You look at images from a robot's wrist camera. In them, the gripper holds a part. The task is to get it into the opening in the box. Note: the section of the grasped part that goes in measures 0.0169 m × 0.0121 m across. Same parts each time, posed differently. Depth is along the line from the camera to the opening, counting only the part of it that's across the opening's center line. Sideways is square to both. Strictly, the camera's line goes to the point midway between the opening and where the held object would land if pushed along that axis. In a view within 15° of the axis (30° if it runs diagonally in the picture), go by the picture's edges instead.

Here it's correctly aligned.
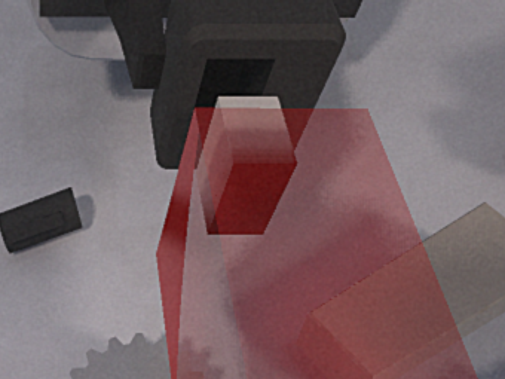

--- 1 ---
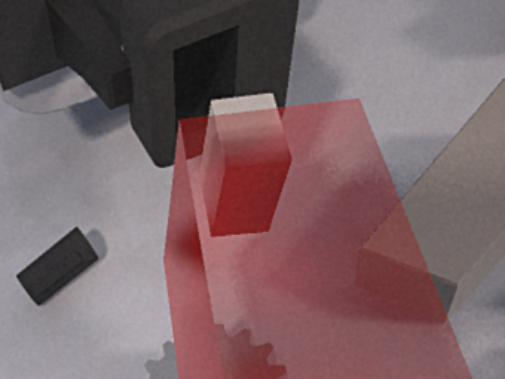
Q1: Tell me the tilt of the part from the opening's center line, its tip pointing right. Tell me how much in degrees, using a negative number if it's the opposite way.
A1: 14.2
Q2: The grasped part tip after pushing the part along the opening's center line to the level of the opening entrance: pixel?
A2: (205, 100)
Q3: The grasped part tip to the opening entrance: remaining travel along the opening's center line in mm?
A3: 16.1 mm

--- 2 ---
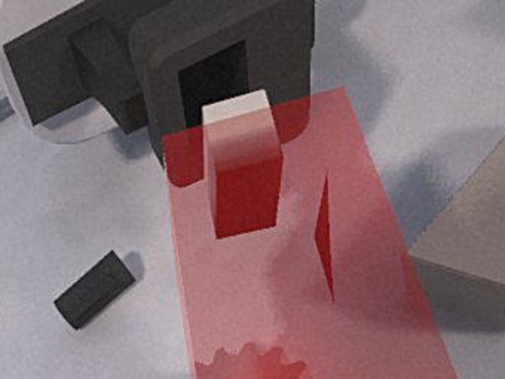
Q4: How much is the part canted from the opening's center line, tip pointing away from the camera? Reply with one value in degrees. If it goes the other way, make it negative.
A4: -3.0
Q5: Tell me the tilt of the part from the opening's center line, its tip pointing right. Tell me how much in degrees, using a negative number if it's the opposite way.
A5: 13.4
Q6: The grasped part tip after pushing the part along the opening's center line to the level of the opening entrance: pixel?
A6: (218, 116)
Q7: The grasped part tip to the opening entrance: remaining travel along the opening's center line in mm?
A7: 9.3 mm

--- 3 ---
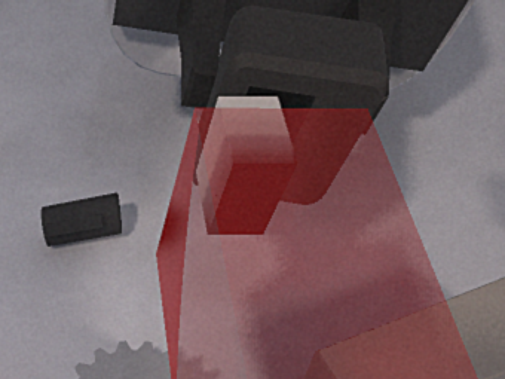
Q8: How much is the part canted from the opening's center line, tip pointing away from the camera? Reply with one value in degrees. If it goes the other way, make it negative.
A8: -3.7
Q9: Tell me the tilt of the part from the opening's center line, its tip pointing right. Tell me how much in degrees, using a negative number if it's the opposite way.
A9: -10.8
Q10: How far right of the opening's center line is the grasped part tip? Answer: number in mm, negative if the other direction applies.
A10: -6.5
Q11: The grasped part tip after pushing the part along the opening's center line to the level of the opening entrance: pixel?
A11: (235, 107)
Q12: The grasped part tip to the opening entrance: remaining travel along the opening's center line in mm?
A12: 9.3 mm

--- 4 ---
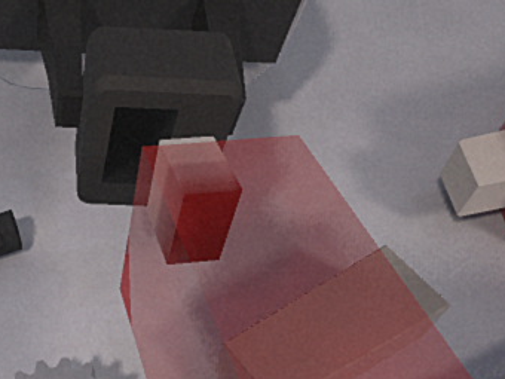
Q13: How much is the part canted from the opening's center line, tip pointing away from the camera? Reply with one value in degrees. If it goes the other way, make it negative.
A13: 4.2
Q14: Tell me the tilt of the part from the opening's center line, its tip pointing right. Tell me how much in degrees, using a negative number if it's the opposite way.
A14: -9.0
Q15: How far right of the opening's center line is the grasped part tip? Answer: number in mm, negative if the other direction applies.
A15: 8.1
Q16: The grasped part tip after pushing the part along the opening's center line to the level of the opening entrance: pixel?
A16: (173, 150)
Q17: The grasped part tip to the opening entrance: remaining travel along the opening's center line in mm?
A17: 8.2 mm
